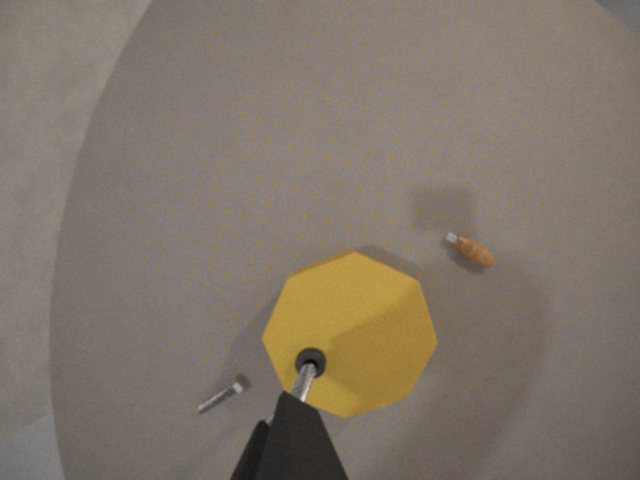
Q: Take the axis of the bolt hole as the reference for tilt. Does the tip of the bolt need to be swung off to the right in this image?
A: No.

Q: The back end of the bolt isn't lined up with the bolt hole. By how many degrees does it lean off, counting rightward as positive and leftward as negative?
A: -5°

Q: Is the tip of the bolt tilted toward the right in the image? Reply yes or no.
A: yes
